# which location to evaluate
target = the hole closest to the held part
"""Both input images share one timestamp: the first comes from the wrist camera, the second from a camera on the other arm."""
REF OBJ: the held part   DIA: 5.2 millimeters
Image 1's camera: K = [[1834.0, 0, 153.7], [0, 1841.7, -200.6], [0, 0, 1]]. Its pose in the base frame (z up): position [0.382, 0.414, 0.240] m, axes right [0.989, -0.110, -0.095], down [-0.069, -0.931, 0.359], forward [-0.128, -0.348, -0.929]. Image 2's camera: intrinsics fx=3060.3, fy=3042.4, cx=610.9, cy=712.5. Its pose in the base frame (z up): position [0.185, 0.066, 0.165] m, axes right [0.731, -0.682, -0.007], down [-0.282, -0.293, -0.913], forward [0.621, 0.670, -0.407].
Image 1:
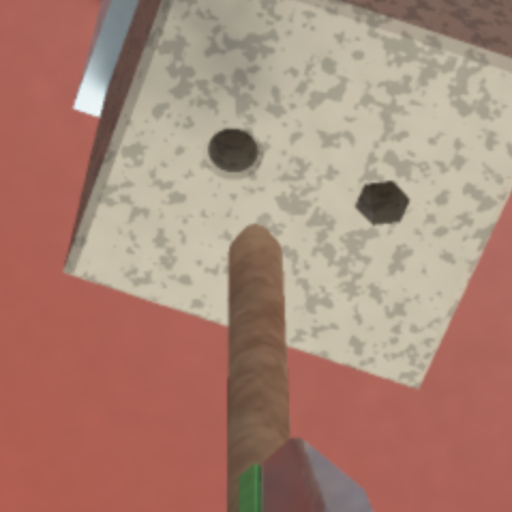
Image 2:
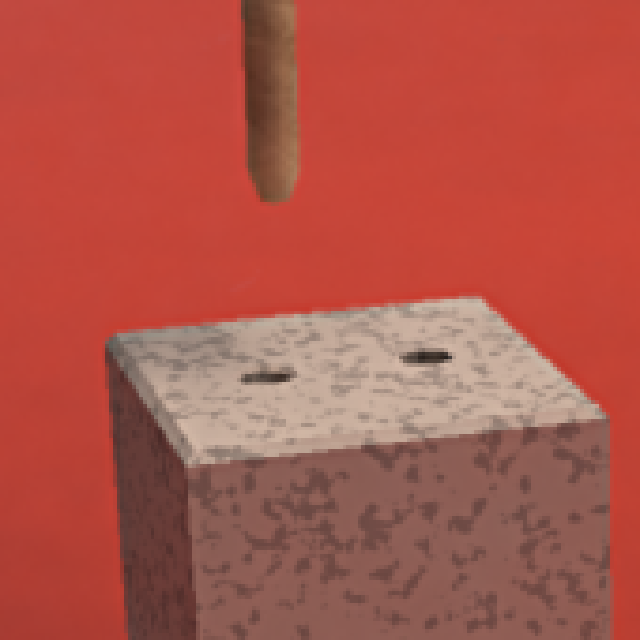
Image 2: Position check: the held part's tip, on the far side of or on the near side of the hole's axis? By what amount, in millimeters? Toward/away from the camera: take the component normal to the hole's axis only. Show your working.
Image 2: tip at (274, 200), hole at (264, 374)
Image 1: tip at (255, 236), hole at (232, 153)
Let g be the gap along the axis, d the offset away from image 2's camera, and s the offset to the right in image 2
s ≈ 2.0 mm
In image 2 it looks 17.4 mm out along the axis: 0.95 g + 0.3 d = 17.4
In image 1 it looks 7.7 mm out along the axis: 0.53 g - 0.76 d + 0.37 s = 7.7
Solving: g = 17.4 mm, d = 3.0 mm
So: 3.0 mm to the far side

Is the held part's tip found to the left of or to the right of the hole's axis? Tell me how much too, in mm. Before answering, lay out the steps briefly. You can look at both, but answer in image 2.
Tip at (274, 200), hole at (264, 374)
Gap along the axis ≈ 17.3 mm
Pushed straight in, it lands at (283, 365)
Its miss has a component of 19.4 px right
Scale that way ≈ 9.83 px/mm
Offset = 19.4 / 9.83 = 2.0 mm
So: 2.0 mm right

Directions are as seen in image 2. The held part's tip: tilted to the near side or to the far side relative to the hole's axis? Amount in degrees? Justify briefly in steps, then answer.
If it were straight, the held part would be seen about 76° from end-on
It's seen about 80° from end-on
Its rear end leans 80 - 76 = 4° to the far side, so its tip points to the near side
So: 4° to the near side

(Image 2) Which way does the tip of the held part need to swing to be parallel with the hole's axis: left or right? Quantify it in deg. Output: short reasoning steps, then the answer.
Tip at (274, 200)
10 mm back along its center line: (271, 100)
If it were straight, that would be at (269, 102)
The difference has a component of 1.8 px right
At about 10.13 px/mm, that's 1.8 / 10.13 = 0.2 mm
Its rear end leans asin(0.2 / 10) = 1° that way, so its tip points left
So: 1° right
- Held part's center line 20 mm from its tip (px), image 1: (257, 358)
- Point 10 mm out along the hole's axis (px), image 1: (227, 206)
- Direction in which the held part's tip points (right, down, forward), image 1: [0.04, -0.31, 0.95]
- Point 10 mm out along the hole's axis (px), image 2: (259, 279)
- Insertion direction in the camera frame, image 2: [0.01, 0.91, 0.41]
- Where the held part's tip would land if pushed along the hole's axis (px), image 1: (262, 142)
